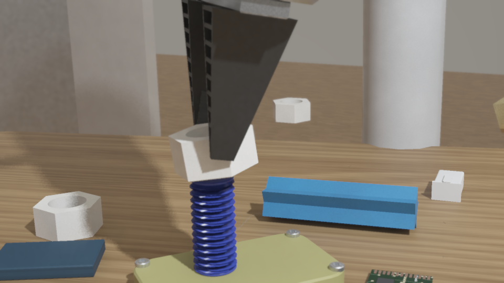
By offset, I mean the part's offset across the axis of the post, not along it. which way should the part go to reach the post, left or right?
left
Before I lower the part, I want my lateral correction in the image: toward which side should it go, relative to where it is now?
The left.
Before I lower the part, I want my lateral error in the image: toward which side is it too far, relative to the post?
The right.
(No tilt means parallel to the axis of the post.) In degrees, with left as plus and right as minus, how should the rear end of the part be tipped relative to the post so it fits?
-7°
